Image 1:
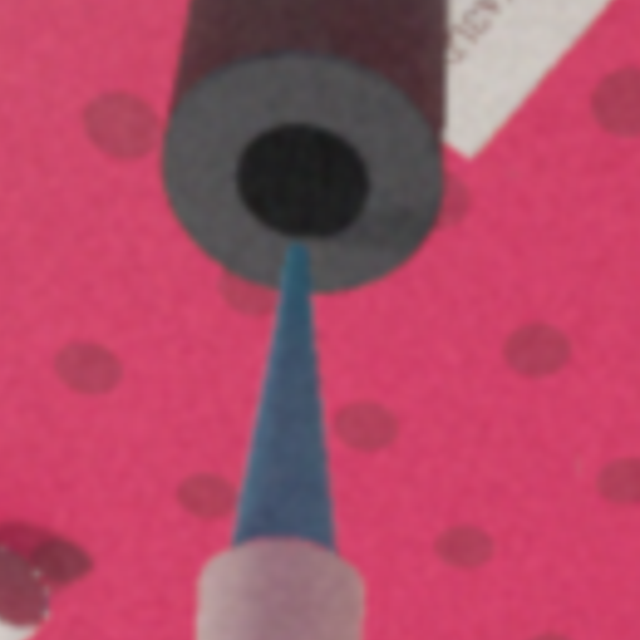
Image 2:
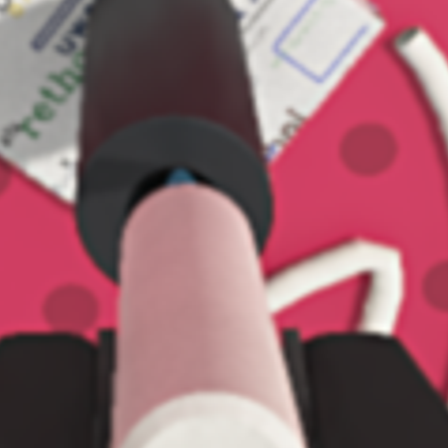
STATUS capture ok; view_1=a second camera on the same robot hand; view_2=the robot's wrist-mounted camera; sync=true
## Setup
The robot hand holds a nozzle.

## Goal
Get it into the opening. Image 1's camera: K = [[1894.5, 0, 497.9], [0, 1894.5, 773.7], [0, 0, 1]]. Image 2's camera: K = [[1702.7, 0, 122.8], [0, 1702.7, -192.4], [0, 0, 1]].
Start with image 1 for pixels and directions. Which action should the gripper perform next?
Tilt the nozzle's rear end 2.6 degrees left and 12.5 degrees toward the camera, pivoting on its tip. Shift the nozzle 5.1 mm toward the camera. Then push it straight in.
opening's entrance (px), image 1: (302, 182)
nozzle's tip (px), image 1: (298, 250)
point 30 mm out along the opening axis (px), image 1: (275, 435)
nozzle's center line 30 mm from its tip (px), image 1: (283, 564)
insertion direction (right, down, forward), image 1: [0.00, -0.79, 0.62]
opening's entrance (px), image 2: (174, 211)
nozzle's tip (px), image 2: (180, 177)
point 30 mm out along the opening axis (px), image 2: (183, 352)
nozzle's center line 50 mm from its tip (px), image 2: (193, 307)
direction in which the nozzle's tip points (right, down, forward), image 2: [0.01, 0.00, 1.00]
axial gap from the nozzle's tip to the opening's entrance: 2.0 mm
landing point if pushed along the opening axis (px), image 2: (179, 169)
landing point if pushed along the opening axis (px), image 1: (299, 236)

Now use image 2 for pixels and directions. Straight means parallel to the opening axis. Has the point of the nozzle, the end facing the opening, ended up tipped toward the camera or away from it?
Away from it
